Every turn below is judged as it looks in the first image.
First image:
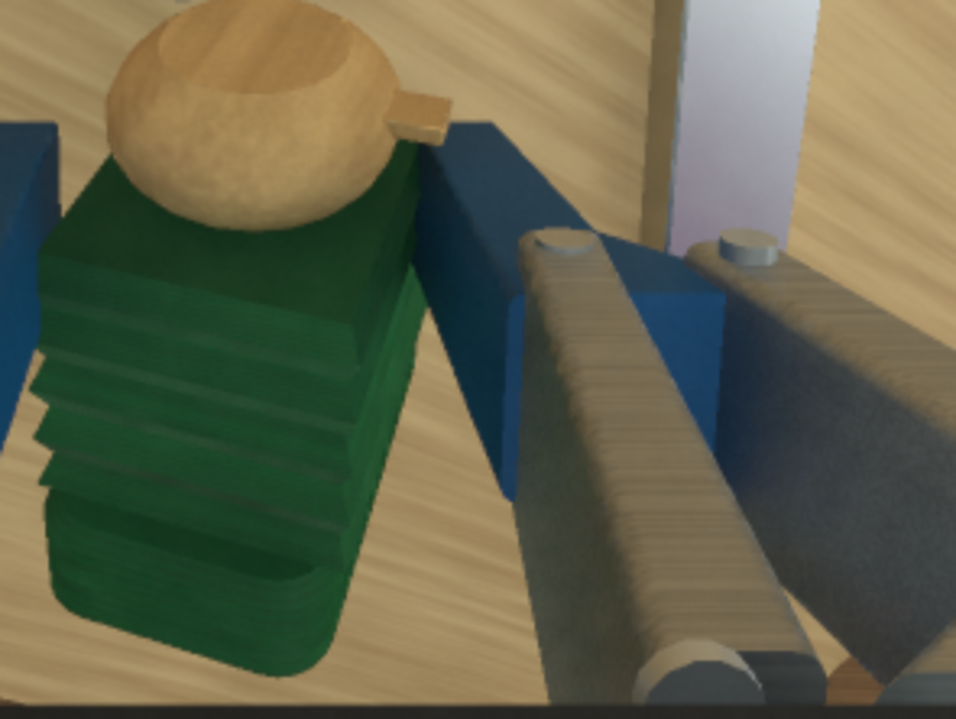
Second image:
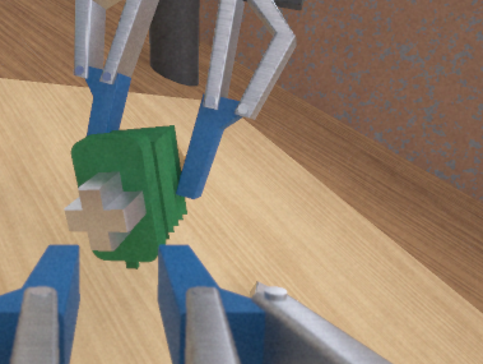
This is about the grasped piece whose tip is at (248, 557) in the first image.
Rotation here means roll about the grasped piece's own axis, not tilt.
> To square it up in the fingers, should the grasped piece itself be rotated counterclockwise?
yes

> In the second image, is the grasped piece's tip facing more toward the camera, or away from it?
toward
